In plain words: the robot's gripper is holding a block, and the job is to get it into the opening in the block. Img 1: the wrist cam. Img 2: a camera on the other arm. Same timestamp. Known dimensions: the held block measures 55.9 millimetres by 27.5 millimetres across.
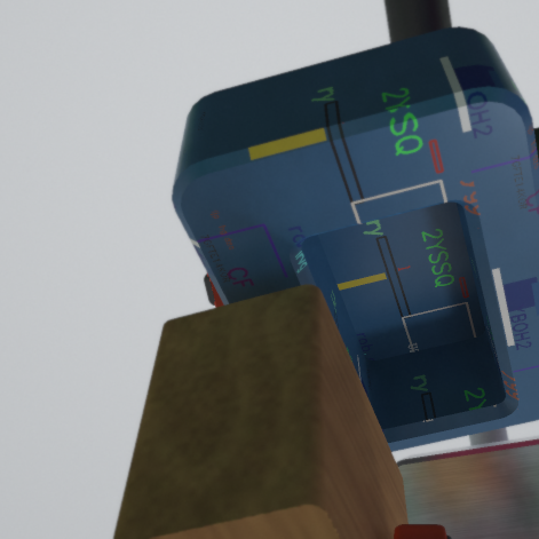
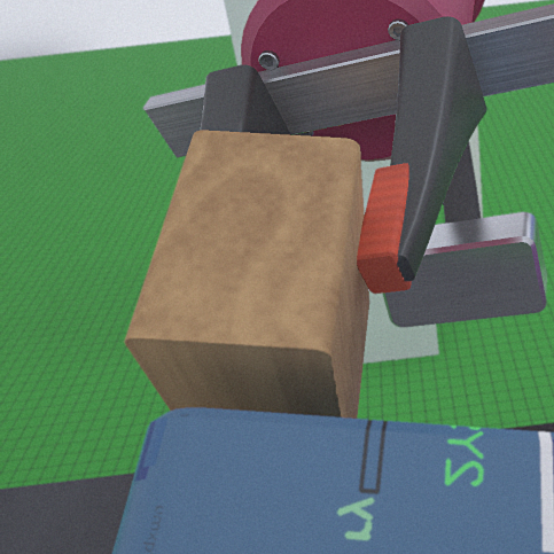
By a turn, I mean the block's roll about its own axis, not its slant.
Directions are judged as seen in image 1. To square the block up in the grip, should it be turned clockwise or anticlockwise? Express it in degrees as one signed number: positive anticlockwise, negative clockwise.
-20
